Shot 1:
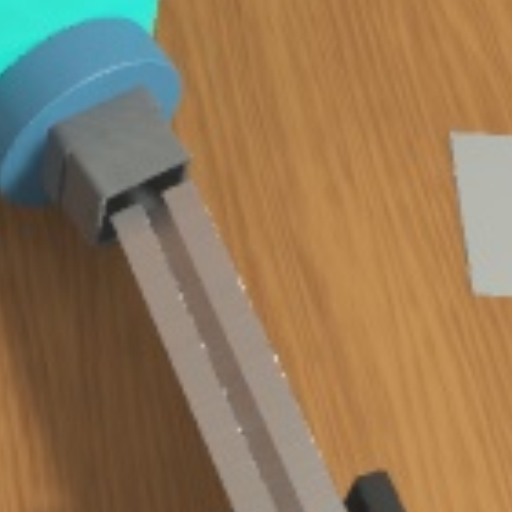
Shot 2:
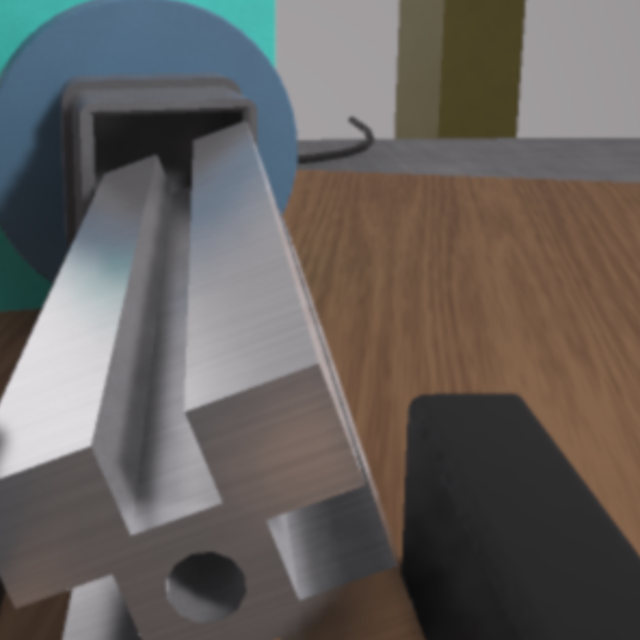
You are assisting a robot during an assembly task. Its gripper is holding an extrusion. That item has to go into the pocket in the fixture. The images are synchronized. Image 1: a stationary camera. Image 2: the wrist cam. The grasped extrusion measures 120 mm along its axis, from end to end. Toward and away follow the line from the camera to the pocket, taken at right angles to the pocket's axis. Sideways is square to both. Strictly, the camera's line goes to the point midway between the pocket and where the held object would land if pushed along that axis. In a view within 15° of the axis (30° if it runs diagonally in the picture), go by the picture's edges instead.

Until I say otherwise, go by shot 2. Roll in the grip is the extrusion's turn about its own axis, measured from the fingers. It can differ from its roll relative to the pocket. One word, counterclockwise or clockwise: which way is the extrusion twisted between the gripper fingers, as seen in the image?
counterclockwise
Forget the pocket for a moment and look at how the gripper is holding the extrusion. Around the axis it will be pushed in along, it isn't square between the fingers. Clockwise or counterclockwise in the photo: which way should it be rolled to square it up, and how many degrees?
clockwise, 21 degrees
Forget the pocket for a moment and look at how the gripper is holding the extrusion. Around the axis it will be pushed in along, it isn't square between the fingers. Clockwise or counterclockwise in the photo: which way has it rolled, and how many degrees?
counterclockwise, 21 degrees
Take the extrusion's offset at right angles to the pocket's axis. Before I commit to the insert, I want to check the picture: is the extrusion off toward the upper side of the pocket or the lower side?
It's off toward the lower side in the picture.
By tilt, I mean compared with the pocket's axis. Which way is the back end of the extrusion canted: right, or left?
It's canted left.
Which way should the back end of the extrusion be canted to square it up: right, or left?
It should be canted right.
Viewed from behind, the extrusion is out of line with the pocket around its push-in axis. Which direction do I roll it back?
Clockwise
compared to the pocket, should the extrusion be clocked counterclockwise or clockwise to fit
clockwise
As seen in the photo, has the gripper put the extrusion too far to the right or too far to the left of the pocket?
It has put it too far to the right.
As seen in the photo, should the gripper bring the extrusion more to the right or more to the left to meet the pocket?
It should bring it more to the left.
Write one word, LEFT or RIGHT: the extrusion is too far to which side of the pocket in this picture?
RIGHT
